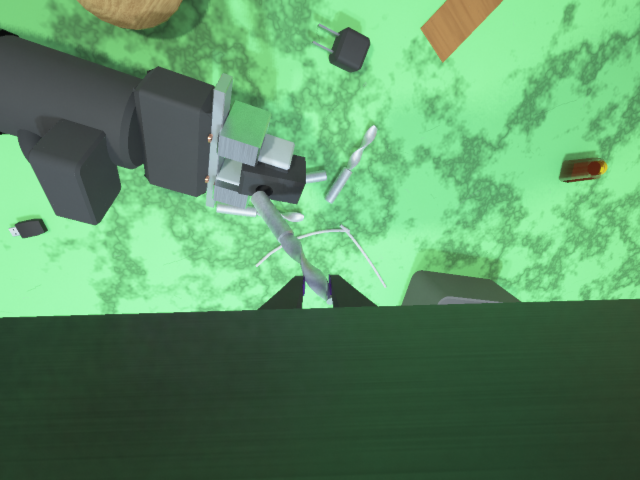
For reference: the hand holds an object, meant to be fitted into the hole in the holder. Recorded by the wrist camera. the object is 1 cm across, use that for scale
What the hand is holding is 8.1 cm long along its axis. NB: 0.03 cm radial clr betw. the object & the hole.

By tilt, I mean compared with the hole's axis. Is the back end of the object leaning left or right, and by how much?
Right, 30°
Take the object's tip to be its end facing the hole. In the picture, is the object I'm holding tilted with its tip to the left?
Yes
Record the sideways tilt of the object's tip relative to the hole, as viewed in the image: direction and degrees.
Left, 30°
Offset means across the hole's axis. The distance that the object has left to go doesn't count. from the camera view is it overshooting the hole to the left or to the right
to the left
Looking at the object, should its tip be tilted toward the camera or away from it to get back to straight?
toward
